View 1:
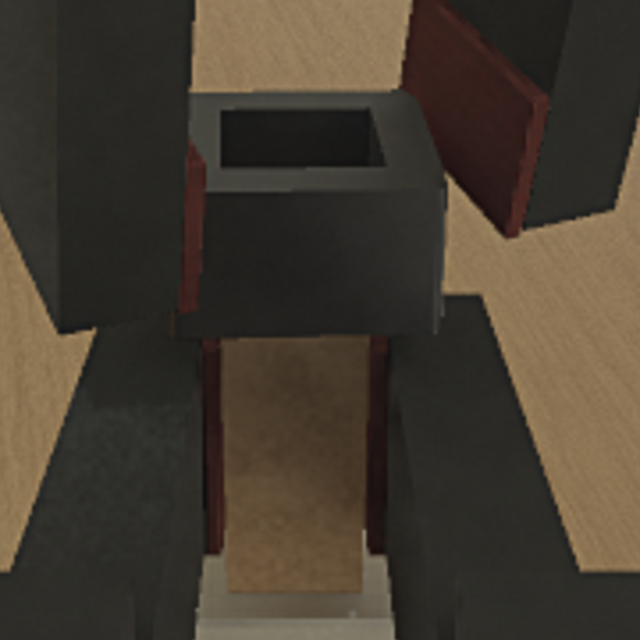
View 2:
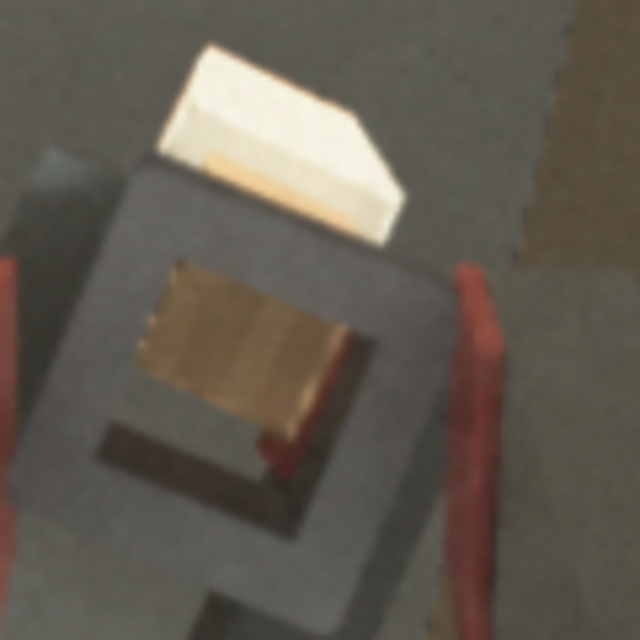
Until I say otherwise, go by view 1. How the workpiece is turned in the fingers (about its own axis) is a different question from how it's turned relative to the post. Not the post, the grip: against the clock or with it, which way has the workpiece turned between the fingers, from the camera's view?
with

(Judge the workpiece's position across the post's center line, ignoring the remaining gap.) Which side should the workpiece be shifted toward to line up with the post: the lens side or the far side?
the far side

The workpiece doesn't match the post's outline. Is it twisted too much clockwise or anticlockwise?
anticlockwise

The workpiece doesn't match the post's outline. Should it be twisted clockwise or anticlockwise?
clockwise

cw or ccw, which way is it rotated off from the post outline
ccw
